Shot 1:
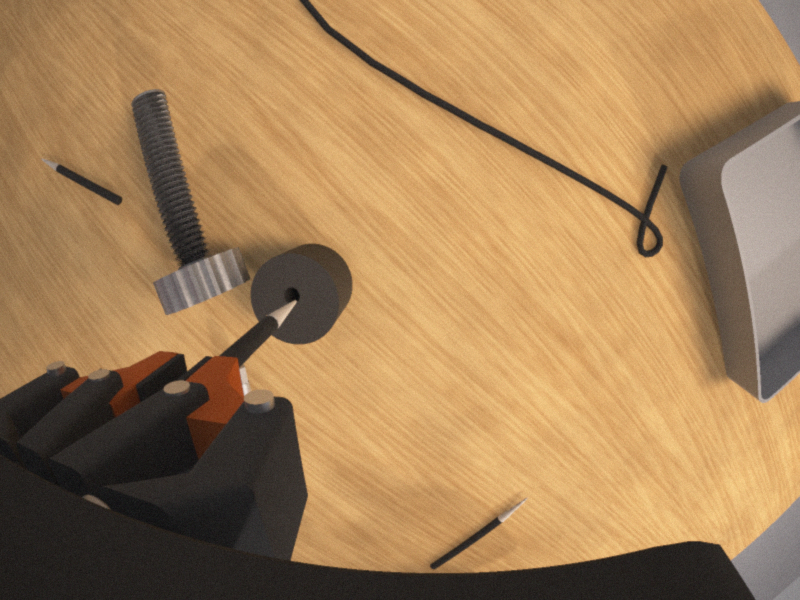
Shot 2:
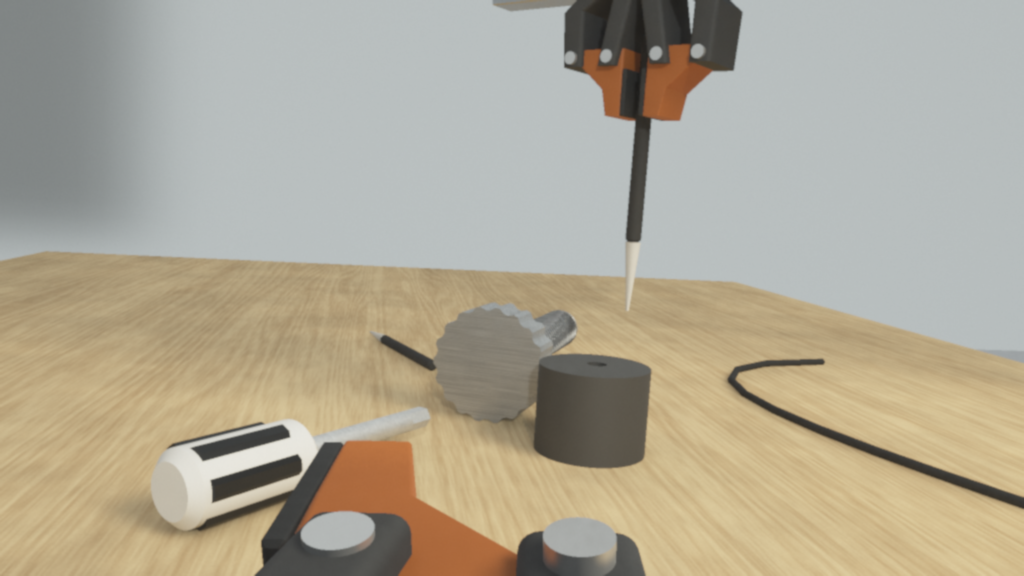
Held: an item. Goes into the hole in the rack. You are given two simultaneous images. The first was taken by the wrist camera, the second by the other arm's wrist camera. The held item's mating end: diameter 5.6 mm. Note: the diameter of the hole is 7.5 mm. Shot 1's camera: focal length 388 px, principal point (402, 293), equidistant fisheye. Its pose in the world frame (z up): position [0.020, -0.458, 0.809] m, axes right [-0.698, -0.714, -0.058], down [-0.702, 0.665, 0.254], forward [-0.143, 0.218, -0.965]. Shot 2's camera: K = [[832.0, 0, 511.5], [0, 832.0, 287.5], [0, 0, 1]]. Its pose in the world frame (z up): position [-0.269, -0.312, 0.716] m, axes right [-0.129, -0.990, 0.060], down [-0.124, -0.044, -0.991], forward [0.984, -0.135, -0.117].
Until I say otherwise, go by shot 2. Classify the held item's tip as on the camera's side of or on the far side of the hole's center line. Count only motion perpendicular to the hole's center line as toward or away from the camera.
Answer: Camera's side
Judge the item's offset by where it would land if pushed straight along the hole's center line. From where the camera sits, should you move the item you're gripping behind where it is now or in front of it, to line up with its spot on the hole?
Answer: Behind
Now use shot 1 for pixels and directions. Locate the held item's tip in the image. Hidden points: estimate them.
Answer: (295, 301)
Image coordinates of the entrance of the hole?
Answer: (291, 295)
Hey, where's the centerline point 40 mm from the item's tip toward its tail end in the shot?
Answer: (253, 339)
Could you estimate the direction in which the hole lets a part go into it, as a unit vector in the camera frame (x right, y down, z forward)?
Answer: [0.06, -0.25, 0.97]
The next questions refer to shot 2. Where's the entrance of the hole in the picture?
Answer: (596, 364)
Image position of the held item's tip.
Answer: (627, 310)
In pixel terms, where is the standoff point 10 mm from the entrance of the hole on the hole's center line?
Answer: (598, 337)
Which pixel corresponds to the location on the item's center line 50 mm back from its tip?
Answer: (638, 174)
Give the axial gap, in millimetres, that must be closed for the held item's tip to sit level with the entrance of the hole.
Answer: 21.2 mm
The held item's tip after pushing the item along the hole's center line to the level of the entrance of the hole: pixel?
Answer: (622, 367)
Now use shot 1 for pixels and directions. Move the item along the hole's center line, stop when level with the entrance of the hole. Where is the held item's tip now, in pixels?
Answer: (310, 288)
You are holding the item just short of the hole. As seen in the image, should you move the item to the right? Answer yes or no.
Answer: No
